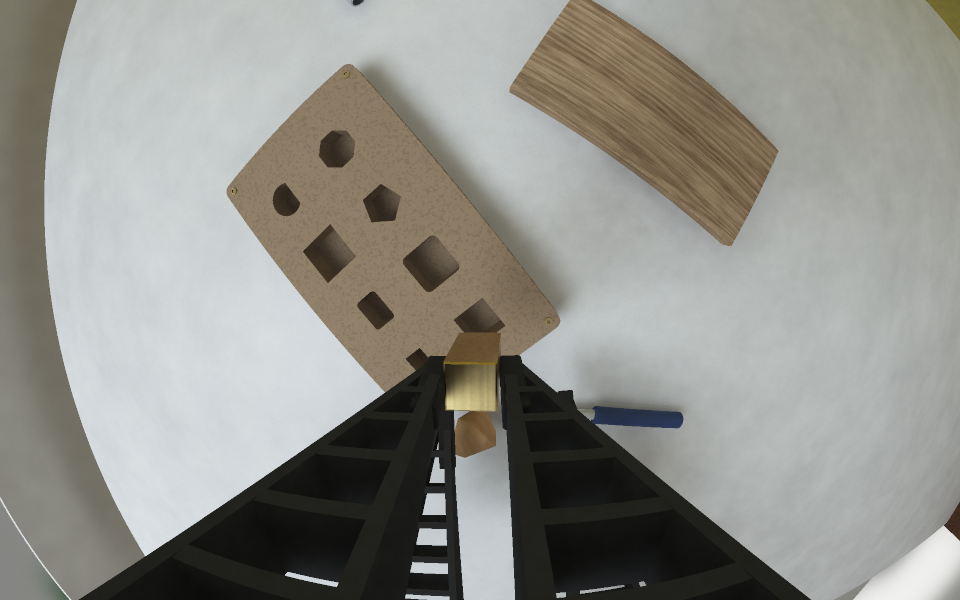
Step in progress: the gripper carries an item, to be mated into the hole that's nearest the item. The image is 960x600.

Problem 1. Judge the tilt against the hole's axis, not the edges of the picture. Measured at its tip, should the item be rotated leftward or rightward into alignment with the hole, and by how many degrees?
Leftward, 4°
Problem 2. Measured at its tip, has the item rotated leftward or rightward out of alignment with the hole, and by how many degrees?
Rightward, 4°
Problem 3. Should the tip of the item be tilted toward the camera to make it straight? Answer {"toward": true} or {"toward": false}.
{"toward": true}
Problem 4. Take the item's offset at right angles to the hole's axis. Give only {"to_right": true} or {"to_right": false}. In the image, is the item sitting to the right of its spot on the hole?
{"to_right": true}
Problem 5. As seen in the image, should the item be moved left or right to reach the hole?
Left
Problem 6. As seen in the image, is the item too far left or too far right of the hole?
Too far right
